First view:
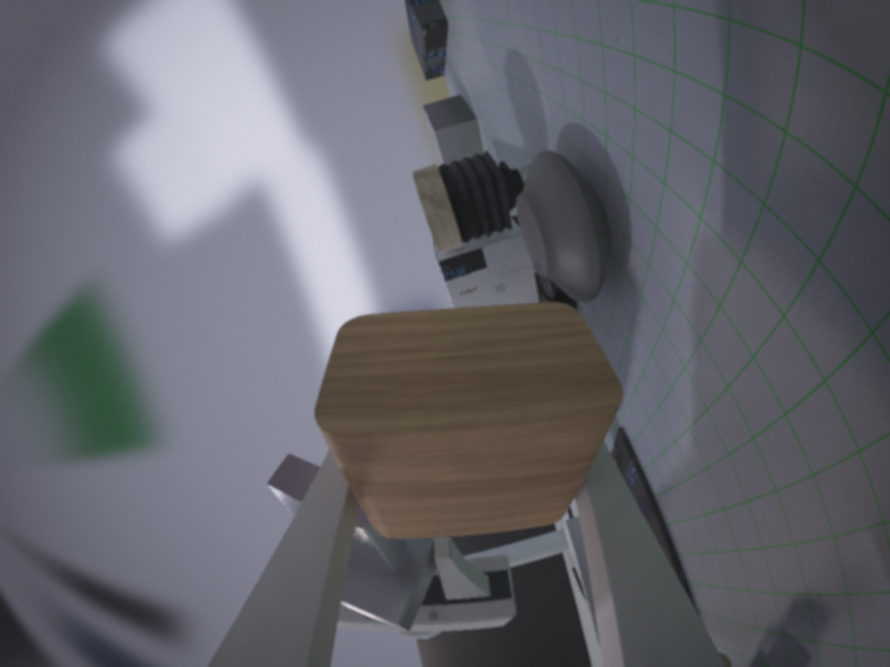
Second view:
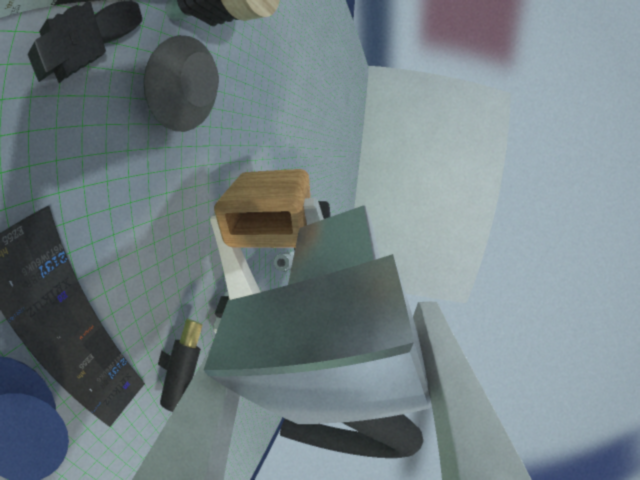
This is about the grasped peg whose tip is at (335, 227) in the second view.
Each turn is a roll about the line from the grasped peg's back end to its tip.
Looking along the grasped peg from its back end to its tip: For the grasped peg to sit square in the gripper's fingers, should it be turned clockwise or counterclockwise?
clockwise
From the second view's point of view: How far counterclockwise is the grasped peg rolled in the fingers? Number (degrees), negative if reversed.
22
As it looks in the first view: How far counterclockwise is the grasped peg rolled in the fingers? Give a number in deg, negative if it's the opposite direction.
-22
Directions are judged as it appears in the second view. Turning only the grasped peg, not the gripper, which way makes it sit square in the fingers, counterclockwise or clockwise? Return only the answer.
clockwise
